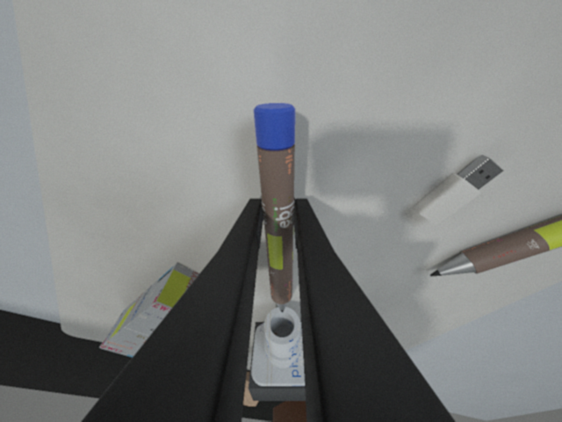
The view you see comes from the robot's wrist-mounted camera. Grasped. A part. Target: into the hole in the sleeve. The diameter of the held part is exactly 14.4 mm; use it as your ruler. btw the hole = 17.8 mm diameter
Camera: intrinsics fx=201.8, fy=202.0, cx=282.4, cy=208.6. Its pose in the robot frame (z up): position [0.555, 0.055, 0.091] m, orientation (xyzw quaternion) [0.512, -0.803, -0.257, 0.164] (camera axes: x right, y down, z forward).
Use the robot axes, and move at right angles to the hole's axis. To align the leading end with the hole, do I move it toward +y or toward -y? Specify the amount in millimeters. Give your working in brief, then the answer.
Move to the right ≈ -0.4 mm, along [-0.40, -0.91, -0.04]
Move further from the camera ≈ -5.9 mm, along [0.02, 0.04, -1.00]
y: -0.4 × -0.91 + -5.9 × 0.04 = 0.1 mm
Answer: 0.1 mm +y

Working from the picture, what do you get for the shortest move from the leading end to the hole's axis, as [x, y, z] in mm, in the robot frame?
[0.1, 0.1, 5.9]

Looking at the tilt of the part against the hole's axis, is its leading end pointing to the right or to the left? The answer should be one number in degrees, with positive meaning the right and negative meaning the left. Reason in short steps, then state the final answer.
Leading end at (282, 311)
50 mm back along its center line: (280, 266)
If it were straight, that would be at (280, 266)
The difference has a component of 0.0 px to the left
At about 1.72 px/mm, that's 0.0 / 1.72 = 0.0 mm
Its rear end leans asin(0.0 / 50) = 0° that way
Answer: 0

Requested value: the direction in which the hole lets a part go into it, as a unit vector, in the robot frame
[-0.91, 0.40, 0.00]

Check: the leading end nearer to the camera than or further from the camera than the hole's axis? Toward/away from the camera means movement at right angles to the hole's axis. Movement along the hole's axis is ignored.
further

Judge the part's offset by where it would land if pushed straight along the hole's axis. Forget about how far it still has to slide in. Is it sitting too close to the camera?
No

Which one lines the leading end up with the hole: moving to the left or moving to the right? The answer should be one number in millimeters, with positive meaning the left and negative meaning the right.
0.4
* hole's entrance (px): (282, 324)
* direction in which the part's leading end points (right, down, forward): [0.02, 0.81, 0.58]
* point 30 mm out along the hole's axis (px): (281, 301)
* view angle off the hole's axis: 25°
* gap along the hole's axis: 6.1 mm
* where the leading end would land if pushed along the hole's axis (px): (282, 315)
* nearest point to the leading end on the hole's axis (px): (282, 320)
